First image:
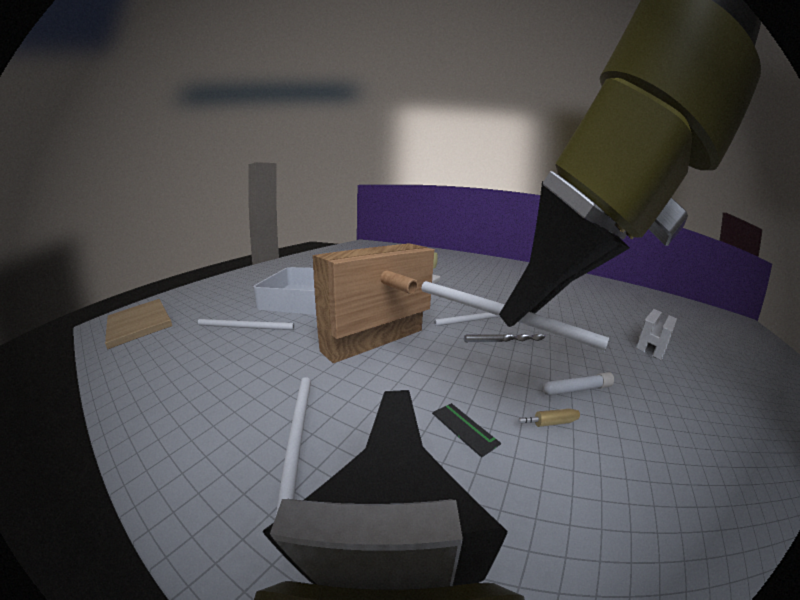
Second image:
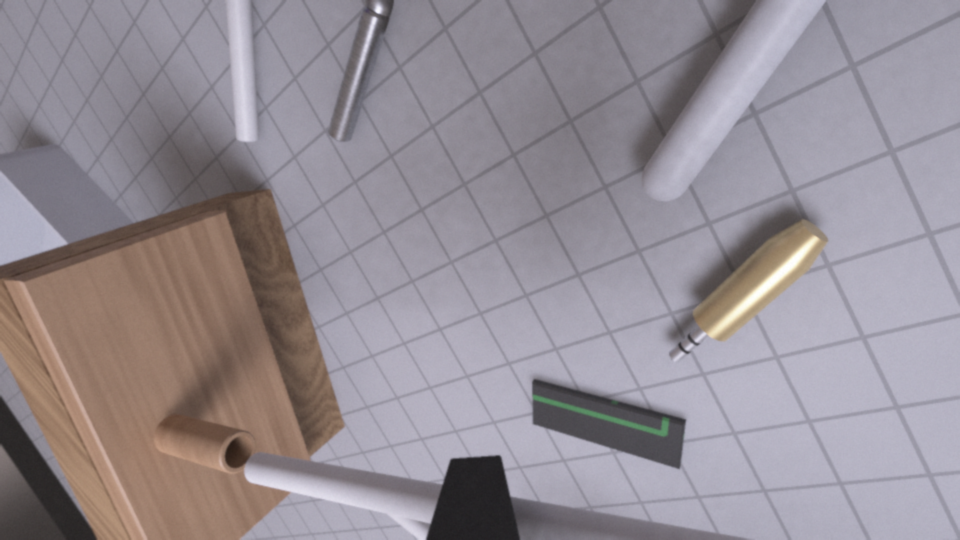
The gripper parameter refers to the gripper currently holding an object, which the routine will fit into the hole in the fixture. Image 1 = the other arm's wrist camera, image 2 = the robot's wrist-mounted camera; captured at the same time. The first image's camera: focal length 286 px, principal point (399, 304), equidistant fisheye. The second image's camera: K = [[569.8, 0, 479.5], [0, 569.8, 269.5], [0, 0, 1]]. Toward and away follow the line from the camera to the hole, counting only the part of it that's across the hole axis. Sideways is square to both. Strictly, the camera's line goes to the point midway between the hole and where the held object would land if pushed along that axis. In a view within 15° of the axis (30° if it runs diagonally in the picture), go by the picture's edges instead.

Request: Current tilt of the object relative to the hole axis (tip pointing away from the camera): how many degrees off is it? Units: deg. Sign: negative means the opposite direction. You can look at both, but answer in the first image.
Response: -4

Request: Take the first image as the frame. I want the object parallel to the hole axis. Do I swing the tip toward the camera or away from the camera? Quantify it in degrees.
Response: away, 4°
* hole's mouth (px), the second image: (238, 452)
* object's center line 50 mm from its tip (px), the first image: (490, 306)
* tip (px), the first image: (425, 286)
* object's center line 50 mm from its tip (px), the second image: (412, 498)
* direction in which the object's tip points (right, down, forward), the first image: [-0.72, -0.27, 0.64]

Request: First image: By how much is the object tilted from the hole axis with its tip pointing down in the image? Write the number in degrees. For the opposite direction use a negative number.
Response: 2

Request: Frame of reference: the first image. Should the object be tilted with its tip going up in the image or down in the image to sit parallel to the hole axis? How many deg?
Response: up, 2°
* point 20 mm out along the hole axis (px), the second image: (290, 466)
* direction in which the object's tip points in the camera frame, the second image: [-0.83, 0.06, 0.55]
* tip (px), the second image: (257, 467)

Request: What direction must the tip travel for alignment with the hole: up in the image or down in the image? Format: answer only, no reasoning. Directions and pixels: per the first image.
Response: down

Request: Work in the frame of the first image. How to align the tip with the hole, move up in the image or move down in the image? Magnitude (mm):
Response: down, 3 mm
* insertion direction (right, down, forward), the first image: [-0.66, -0.29, 0.69]
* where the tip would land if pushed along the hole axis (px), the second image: (228, 459)
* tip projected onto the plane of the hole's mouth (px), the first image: (413, 282)
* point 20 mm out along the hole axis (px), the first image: (433, 294)

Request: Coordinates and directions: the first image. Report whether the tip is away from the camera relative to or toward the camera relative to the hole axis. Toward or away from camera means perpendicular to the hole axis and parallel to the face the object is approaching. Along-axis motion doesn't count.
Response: toward

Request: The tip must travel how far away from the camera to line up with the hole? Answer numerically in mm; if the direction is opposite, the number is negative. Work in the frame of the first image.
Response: 1
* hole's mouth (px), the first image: (412, 286)
